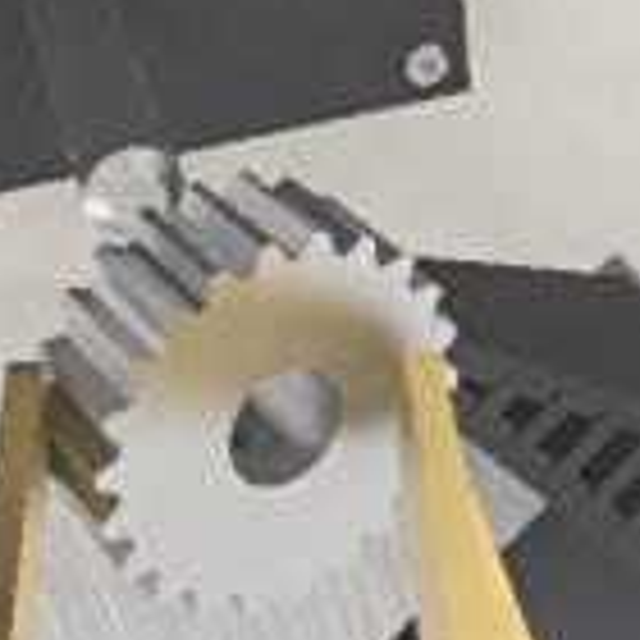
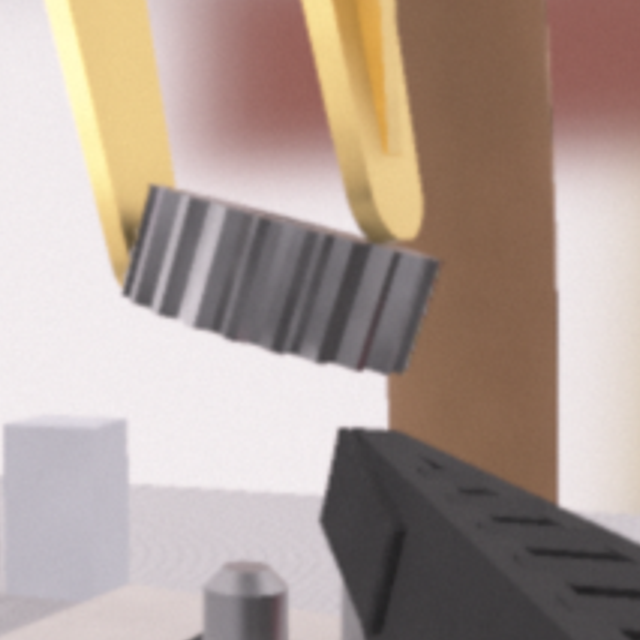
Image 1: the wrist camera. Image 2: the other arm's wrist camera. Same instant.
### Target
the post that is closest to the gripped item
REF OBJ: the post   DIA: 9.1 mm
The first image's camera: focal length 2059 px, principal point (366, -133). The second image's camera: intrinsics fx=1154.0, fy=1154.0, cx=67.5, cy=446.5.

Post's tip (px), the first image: (139, 204)
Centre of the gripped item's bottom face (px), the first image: (210, 356)
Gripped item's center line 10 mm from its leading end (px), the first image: (276, 418)
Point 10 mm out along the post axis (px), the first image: (161, 265)
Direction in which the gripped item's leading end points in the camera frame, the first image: [-0.54, -0.26, 0.80]
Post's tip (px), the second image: (245, 566)
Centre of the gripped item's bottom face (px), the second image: (261, 329)
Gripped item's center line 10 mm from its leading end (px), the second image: (290, 234)
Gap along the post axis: 24.9 mm
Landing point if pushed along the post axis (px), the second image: (259, 565)
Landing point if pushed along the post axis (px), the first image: (150, 192)
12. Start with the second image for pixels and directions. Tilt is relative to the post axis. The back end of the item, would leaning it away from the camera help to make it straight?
Yes
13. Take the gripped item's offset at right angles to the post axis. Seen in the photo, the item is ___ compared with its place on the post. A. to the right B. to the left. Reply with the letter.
A
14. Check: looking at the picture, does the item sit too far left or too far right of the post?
Too far right
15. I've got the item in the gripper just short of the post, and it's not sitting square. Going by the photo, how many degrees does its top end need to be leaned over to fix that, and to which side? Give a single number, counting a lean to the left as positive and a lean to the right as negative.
15.8°
